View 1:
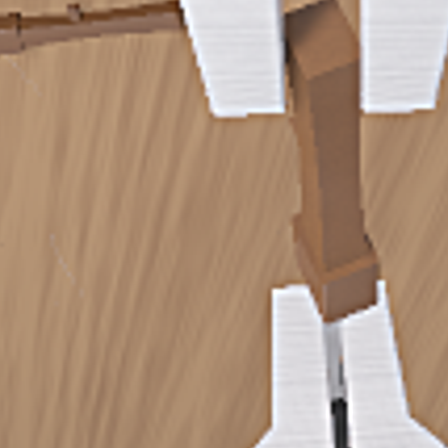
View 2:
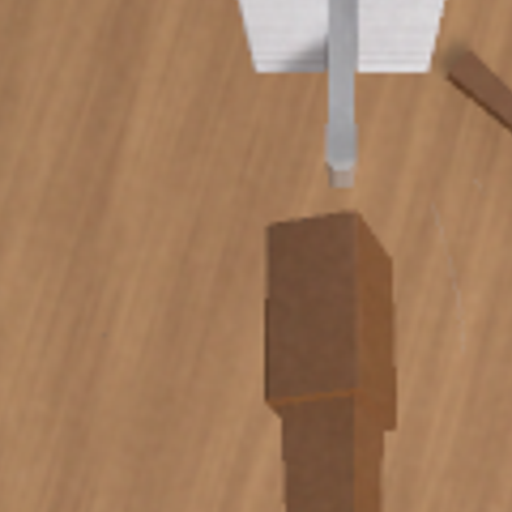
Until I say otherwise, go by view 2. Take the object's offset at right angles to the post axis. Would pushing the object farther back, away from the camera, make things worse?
No

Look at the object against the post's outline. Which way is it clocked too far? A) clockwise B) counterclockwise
B

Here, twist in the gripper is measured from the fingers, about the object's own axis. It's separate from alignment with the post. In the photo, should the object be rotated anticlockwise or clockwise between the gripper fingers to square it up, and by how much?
It should be rotated 21.7° clockwise between the fingers.

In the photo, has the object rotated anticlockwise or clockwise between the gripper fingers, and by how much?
It has rotated 21.7° anticlockwise between the fingers.

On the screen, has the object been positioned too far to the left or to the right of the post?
It has been positioned too far to the left.

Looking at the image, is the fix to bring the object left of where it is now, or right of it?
The fix is to bring it right.

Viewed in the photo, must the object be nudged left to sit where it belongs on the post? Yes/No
No
